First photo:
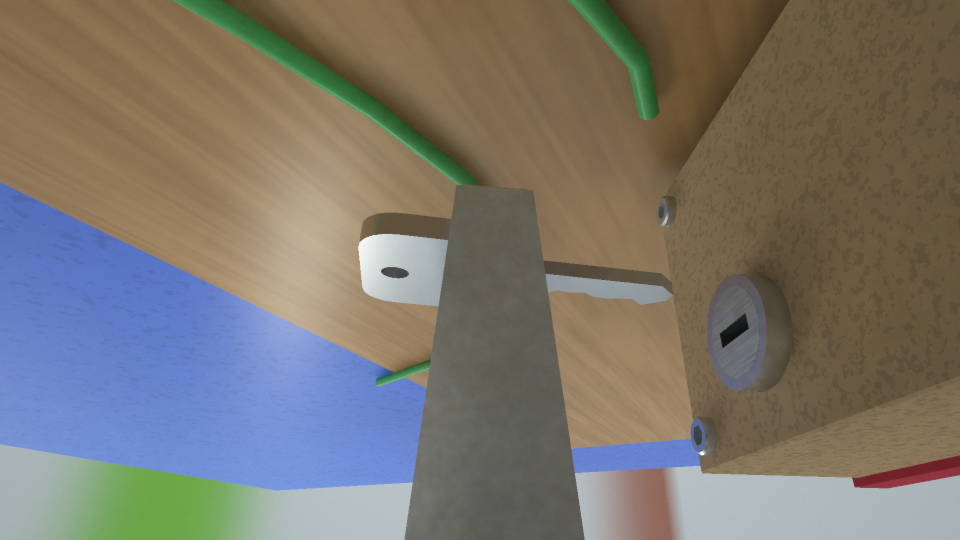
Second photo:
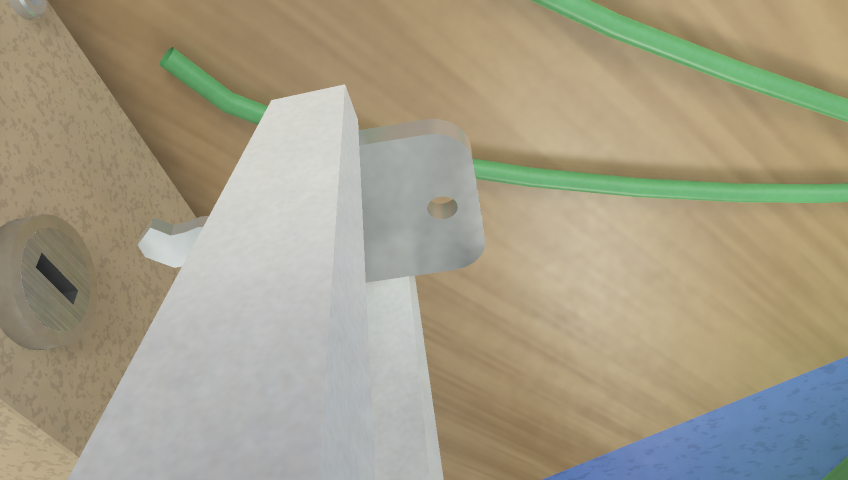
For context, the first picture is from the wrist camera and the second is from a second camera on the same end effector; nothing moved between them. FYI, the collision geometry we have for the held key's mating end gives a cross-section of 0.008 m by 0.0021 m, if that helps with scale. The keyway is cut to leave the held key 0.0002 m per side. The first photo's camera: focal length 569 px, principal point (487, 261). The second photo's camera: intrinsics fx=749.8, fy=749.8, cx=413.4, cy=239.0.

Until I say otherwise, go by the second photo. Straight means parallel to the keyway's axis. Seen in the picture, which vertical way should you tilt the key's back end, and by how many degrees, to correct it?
Up, 1.8°
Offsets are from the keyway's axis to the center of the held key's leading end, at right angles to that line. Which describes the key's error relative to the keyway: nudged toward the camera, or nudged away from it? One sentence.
It's nudged away from the camera.
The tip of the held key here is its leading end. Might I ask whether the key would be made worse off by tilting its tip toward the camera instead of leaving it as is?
Yes
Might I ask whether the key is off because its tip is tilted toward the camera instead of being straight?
Yes
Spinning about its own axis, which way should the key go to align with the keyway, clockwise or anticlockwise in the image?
It should go anticlockwise.
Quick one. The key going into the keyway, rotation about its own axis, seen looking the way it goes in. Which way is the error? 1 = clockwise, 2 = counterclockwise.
1
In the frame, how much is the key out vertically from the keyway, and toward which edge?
2 mm, toward the top edge
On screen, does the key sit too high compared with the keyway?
Yes
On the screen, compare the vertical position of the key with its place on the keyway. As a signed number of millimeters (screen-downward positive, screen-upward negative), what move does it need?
+2 mm
